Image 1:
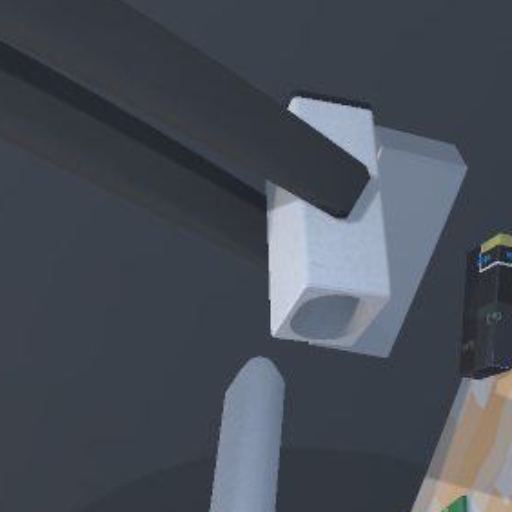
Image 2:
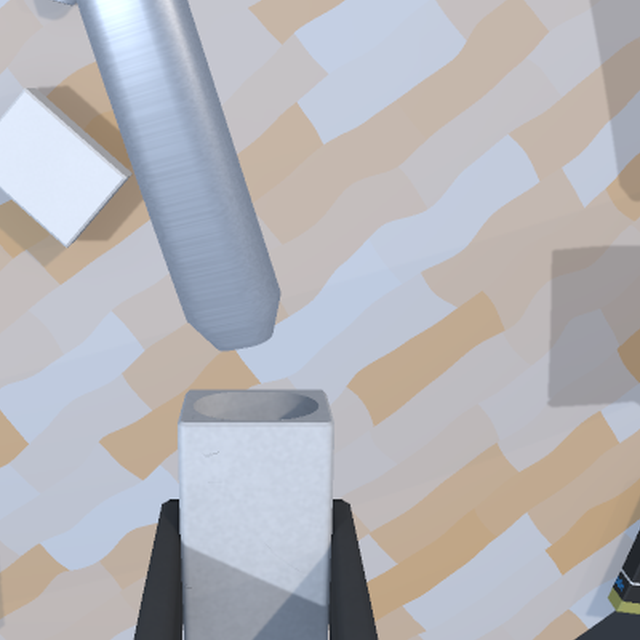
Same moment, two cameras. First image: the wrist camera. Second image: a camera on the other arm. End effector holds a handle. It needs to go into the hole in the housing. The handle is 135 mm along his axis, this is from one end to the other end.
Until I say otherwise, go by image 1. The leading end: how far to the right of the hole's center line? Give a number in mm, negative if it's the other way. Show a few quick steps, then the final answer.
Leading end at (256, 370), hole at (329, 318)
Gap along the axis ≈ 10.9 mm
Pushed straight in, it lands at (255, 305)
Its miss has a component of 74.1 px left
Scale that way ≈ 6.55 px/mm
Offset = 74.1 / 6.55 = 11.3 mm
So: -11.3

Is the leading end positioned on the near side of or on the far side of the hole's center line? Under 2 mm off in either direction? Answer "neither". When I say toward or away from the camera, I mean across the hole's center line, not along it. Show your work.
Image 1: leading end at (256, 370), hole at (329, 318)
Image 2: leading end at (244, 340), hole at (255, 405)
Let g be the gap along the axis, d the offset away from image 1's camera, and s the offset to the right in image 1
s ≈ -11.3 mm
In image 1 it looks 7.1 mm out along the axis: 0.89 g + 0.47 d + 0.02 s = 7.1
In image 2 it looks -1.2 mm across the axis (right is positive): 0.95 d - 0.32 s = -1.2
Solving: g = 10.9 mm, d = -5.1 mm
So: near side

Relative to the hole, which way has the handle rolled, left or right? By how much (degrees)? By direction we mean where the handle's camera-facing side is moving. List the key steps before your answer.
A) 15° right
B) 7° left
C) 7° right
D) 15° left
Across its leading end, its midline runs from (244, 365) to (268, 376)
Matched to the hole, that would run from (243, 367) to (269, 374)
So it's rolled about 15° right
So: A

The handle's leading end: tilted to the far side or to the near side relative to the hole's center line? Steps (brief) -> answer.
If it were straight, the handle would be seen about 65° from end-on
It's seen about 46° from end-on
Its tail end leans 65 - 46 = 19° to the near side, so its leading end points to the far side
So: far side
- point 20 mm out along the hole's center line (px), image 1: (336, 439)
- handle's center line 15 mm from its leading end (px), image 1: (248, 450)
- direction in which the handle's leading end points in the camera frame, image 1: [0.13, -0.76, 0.64]
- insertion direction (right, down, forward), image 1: [0.01, -0.93, 0.36]
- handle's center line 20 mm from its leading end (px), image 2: (183, 158)
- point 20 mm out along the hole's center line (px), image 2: (255, 240)
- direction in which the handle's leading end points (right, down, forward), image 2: [0.29, 0.92, 0.26]
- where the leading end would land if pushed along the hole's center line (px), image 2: (245, 439)

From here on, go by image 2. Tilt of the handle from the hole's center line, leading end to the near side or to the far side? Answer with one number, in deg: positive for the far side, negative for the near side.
11
